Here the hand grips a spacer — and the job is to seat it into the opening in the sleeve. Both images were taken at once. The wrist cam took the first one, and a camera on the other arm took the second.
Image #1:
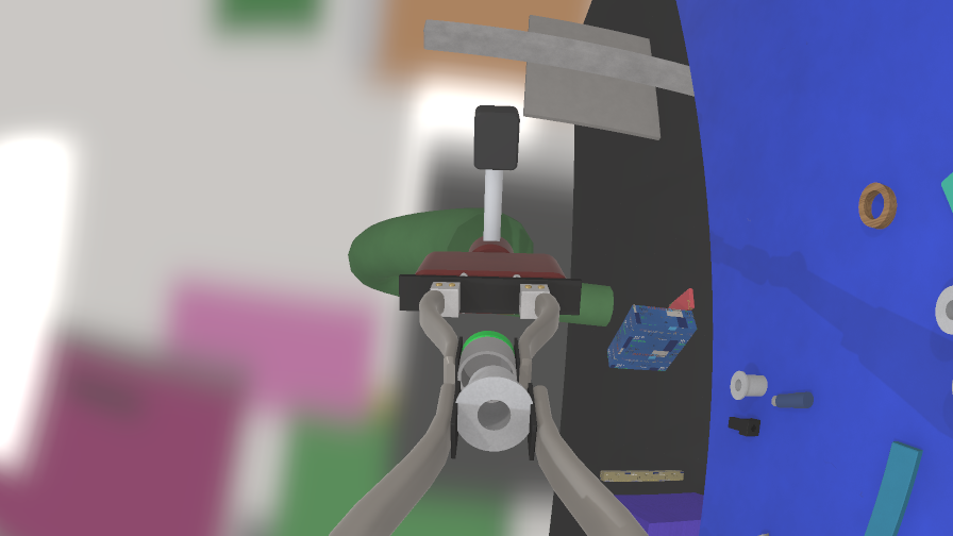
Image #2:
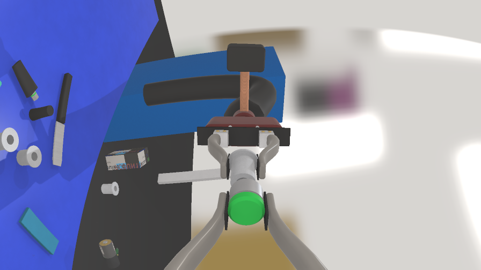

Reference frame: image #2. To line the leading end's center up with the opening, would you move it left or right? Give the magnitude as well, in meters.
right, 0.0024 m

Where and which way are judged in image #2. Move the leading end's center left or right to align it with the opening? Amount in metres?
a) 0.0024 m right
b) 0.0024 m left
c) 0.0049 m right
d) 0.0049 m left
a

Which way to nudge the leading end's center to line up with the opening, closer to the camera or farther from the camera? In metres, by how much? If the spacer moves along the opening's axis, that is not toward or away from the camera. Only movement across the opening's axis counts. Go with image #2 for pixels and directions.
farther, 0.0011 m

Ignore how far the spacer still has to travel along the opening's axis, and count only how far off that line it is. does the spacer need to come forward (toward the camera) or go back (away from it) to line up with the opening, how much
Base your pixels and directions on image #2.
back, 1.1 mm

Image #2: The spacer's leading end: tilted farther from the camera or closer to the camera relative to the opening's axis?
farther

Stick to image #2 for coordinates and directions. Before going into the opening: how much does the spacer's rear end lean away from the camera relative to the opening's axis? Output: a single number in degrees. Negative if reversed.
-11

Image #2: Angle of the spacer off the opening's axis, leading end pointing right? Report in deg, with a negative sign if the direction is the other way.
1
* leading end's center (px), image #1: (493, 389)
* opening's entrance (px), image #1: (487, 377)
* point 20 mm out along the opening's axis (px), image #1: (486, 402)
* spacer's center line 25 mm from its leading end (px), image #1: (494, 412)
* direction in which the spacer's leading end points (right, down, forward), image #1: [0.02, -0.05, 1.00]
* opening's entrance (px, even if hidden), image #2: (246, 192)
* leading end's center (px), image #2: (243, 183)
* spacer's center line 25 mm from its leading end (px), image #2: (243, 163)
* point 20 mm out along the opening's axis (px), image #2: (246, 179)
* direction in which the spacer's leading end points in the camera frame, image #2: [-0.01, 0.50, -0.87]
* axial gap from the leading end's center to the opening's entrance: 0.0121 m
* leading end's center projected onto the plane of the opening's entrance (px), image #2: (242, 191)
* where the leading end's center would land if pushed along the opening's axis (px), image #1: (493, 375)

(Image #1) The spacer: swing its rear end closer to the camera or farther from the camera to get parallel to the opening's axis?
farther

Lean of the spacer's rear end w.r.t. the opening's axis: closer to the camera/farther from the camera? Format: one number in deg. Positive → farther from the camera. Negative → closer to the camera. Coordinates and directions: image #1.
-11

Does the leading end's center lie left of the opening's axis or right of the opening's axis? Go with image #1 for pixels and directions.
right
